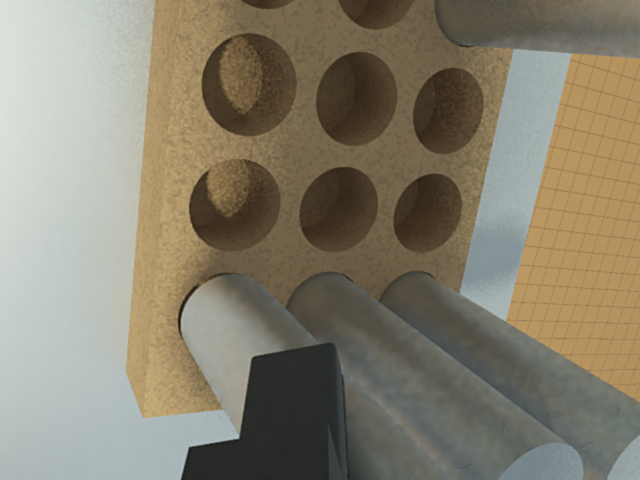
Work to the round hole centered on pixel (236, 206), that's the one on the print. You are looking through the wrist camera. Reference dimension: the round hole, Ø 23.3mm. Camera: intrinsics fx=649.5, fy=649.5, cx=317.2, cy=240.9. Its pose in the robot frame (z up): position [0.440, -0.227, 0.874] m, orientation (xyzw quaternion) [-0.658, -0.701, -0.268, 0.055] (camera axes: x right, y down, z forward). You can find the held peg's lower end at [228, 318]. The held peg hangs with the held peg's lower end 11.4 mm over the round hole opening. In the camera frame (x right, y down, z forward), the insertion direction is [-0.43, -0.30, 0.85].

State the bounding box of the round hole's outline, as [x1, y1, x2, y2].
[188, 158, 280, 251]

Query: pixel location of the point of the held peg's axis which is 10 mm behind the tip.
[241, 336]

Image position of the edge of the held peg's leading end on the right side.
[272, 309]

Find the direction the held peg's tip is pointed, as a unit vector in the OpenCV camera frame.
[-0.43, -0.30, 0.85]

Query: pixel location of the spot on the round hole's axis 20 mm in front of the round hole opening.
[266, 230]

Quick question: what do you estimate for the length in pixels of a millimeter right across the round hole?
4.0

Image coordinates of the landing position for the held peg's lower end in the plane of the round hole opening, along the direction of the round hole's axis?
[213, 300]

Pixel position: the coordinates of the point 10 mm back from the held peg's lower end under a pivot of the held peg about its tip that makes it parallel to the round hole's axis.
[242, 336]

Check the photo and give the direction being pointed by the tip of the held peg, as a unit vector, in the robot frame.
[0.00, 0.00, -1.00]

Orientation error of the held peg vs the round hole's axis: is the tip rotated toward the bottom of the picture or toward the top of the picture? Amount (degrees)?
0°

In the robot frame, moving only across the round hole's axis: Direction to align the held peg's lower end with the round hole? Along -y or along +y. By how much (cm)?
0.35 cm +y

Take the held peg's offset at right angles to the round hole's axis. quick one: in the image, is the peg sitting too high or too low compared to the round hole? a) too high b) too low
b

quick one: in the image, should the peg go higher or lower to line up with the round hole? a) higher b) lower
a

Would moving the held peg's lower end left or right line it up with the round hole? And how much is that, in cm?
0.69 cm right

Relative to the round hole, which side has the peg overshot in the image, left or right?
Left

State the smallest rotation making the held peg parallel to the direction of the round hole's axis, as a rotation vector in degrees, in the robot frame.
[0, 0, 0]

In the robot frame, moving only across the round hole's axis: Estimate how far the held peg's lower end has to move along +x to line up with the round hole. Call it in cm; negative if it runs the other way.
-2.44

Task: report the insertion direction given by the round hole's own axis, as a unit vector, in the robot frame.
[0.00, 0.00, -1.00]
